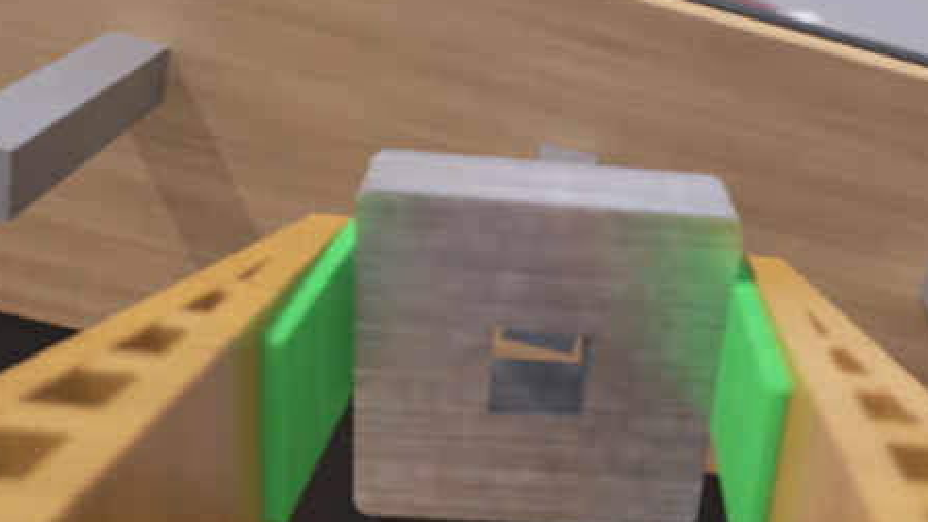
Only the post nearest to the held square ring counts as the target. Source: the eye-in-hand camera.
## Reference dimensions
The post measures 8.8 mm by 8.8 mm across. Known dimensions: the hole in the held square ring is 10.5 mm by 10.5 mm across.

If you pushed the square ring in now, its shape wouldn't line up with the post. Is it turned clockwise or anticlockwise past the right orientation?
It's turned anticlockwise past it.
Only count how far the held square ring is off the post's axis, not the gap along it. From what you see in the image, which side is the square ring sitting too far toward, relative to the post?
The left
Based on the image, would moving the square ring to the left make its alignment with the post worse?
Yes
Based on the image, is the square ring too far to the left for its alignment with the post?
Yes
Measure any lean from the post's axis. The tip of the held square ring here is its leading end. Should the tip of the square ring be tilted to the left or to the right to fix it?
The tip should be tilted to the right.
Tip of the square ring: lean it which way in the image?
Right
